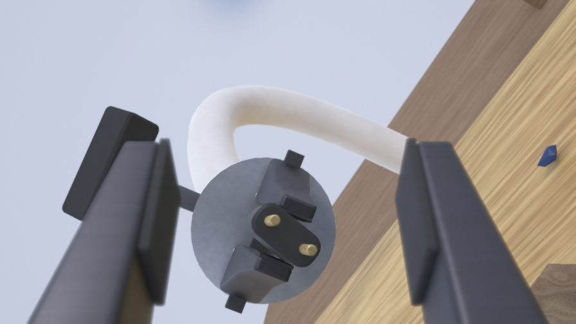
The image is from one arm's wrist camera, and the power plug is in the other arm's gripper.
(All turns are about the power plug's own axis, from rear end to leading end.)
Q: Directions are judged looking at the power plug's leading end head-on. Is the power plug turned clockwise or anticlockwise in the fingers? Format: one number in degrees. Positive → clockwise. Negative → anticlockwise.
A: +17
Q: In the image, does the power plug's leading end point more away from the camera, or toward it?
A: toward
